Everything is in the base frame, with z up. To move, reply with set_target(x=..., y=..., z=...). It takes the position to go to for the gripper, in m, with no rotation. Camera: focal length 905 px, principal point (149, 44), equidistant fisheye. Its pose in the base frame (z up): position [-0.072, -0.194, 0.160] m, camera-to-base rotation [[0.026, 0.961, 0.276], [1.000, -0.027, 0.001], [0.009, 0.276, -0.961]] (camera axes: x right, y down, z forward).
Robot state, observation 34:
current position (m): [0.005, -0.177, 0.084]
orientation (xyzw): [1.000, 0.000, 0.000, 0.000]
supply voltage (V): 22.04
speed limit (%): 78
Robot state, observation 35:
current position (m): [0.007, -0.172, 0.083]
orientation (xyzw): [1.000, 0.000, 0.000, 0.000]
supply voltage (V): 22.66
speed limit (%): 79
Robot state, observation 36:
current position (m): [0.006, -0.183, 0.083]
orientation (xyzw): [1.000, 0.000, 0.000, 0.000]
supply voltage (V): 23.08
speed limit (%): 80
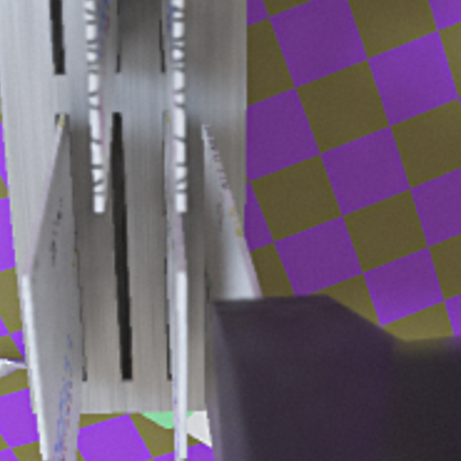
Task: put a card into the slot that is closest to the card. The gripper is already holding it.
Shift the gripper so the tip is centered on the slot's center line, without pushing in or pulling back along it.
set_target(x=0.007, y=-0.198, z=0.083)
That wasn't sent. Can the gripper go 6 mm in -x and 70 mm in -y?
set_target(x=0.000, y=-0.253, z=0.083)
